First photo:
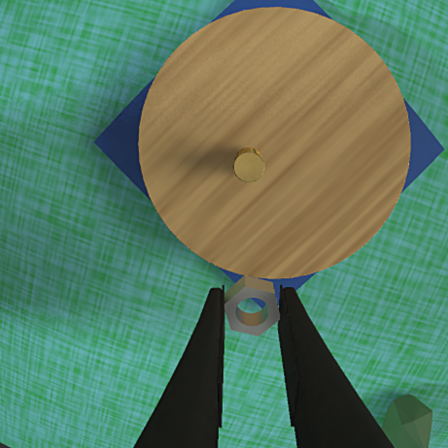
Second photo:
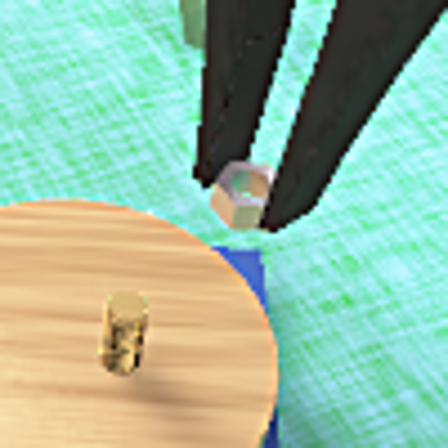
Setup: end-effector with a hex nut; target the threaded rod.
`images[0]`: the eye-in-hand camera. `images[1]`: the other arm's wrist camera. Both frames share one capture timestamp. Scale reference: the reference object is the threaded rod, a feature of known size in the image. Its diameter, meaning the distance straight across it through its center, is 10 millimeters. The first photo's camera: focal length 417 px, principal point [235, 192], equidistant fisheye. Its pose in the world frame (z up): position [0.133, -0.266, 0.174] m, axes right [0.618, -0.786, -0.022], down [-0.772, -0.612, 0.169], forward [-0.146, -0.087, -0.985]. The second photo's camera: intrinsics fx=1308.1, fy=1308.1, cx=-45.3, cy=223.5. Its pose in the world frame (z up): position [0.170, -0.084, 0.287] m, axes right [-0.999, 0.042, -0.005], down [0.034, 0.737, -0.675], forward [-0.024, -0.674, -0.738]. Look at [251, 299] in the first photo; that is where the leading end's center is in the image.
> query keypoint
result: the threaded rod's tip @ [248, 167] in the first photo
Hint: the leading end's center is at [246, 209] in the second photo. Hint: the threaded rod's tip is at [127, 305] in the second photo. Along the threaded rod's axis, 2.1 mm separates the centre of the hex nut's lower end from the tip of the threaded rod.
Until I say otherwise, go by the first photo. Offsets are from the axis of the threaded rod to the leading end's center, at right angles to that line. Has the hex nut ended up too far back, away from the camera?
Yes
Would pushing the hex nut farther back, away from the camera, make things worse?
Yes
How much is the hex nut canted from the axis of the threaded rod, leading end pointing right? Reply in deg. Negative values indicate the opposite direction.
-1
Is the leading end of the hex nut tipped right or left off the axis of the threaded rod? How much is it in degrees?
Left, 1°
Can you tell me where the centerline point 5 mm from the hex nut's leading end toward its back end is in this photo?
[251, 306]
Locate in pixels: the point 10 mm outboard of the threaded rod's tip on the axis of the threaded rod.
[249, 170]
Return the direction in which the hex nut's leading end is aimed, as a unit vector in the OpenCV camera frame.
[0.00, -0.22, 0.98]
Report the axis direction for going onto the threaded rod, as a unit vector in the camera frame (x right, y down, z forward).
[0.02, -0.17, 0.99]
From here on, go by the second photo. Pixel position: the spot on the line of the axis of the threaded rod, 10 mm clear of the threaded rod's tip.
[131, 277]
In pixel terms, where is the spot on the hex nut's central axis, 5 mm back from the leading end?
[250, 194]
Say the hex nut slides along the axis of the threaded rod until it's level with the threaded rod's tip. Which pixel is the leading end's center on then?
[245, 214]
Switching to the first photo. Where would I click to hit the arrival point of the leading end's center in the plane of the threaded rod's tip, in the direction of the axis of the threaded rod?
[251, 297]
